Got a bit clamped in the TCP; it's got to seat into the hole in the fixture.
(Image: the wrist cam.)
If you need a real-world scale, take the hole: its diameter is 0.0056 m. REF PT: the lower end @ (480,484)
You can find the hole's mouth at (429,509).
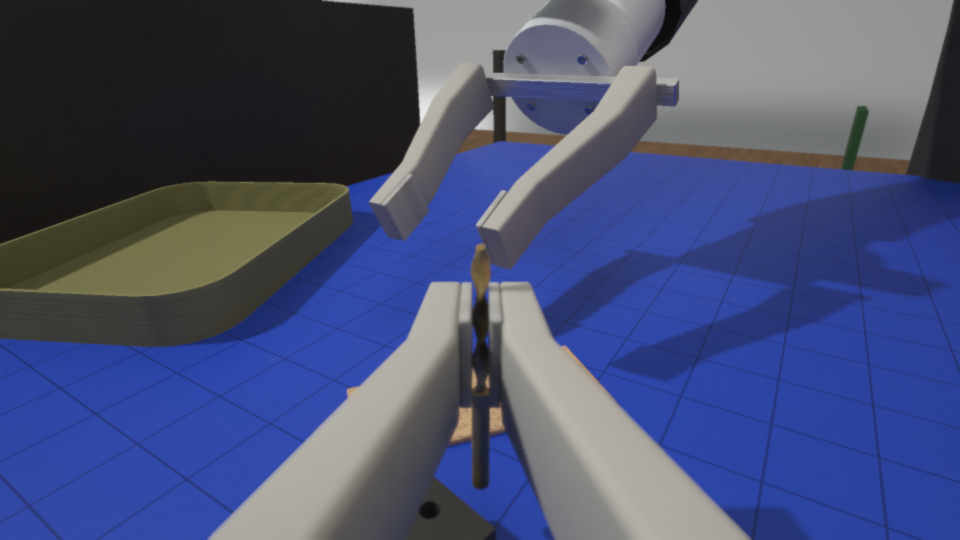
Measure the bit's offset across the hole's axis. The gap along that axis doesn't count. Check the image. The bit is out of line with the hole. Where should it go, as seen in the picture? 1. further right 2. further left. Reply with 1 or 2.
2

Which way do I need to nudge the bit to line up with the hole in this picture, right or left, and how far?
Left, 14.1 mm

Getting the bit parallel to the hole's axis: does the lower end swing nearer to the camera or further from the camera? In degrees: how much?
further, 2°

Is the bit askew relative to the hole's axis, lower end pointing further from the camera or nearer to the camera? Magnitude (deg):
nearer, 2°

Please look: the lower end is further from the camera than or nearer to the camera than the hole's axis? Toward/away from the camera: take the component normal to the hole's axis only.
further

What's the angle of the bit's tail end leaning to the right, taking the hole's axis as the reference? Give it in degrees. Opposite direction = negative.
1
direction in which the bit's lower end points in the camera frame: [0.00, 0.93, 0.37]
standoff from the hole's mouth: 1.4 mm
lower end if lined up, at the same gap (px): (429,505)
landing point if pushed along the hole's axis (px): (480,488)
